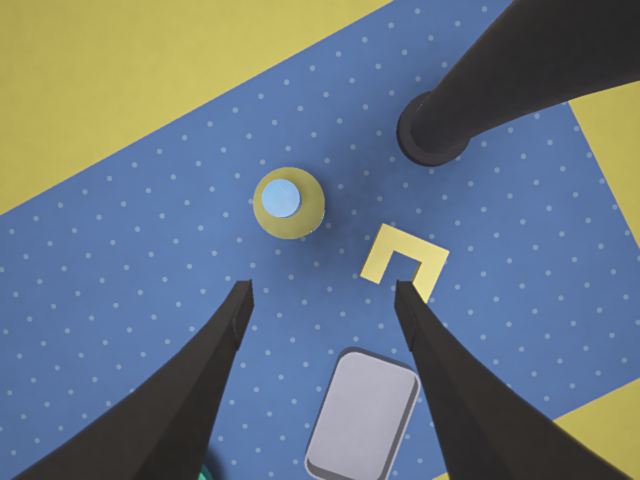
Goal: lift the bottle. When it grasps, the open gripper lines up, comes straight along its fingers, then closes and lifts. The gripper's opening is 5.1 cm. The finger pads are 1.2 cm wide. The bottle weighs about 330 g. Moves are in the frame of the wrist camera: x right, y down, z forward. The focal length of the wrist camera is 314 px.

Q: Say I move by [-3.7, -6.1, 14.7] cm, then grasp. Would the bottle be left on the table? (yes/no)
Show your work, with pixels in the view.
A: Open fingertips: [246, 189] and [308, 189]
Their height above the table: 14.9 cm
Way in: clear.
The fingers overlap it by 3.0 cm from their tips.
Width at the pads: 2.8 cm
Once gripped, the pads press on it about 20° from head-on.
Weight: about 330 g
Center of mass: [294, 206]
The pads can hold that.
Answer: no

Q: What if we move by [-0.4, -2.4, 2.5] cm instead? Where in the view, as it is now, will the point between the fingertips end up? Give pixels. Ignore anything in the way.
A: [314, 229]

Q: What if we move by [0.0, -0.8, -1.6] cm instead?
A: [324, 276]

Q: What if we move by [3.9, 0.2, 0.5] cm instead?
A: [427, 295]

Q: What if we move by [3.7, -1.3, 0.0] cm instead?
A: [427, 255]

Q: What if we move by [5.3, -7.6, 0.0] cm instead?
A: [470, 81]

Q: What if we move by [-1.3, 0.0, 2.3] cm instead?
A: [292, 284]

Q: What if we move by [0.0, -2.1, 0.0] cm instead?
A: [323, 233]

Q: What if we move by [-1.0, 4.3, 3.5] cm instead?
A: [301, 372]
